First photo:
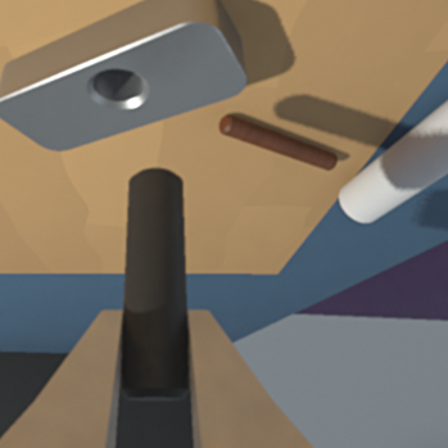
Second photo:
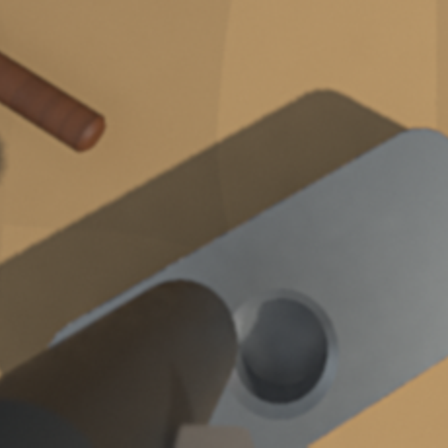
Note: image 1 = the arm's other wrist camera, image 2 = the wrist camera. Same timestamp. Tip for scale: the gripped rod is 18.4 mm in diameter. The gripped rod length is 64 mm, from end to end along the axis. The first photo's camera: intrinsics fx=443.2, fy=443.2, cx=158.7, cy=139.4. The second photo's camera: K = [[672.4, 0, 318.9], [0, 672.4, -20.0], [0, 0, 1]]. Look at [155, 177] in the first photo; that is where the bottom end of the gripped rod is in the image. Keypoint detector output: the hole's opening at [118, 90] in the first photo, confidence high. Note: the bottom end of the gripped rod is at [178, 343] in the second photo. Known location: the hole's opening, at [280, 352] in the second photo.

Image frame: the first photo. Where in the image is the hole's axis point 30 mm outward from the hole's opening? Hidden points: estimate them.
[113, 162]
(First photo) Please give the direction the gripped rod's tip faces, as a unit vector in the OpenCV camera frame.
[0.00, -0.84, 0.54]
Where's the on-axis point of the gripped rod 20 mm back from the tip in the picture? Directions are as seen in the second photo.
[146, 379]
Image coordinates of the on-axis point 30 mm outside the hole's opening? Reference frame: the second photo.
[268, 400]
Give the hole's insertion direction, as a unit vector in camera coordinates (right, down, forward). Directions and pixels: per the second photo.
[0.00, 0.29, 0.96]
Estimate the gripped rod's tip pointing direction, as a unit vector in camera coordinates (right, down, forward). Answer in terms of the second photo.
[0.00, 0.29, 0.96]
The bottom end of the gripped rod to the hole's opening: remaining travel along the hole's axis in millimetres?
31.5 mm
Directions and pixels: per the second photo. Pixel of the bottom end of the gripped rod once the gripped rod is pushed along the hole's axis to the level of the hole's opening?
[211, 307]
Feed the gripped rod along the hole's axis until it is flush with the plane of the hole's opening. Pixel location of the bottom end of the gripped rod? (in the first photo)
[156, 103]
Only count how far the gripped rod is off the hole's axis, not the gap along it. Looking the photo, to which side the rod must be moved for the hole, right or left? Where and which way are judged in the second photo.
Right
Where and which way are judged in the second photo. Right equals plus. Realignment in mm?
13.6 mm
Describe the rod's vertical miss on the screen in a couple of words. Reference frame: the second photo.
Too far up
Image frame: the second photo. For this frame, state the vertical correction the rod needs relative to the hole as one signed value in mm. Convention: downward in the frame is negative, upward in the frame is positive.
-8.0 mm
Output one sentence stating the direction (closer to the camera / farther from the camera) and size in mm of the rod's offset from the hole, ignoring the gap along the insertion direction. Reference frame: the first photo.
The rod is 7.1 mm farther from the camera.
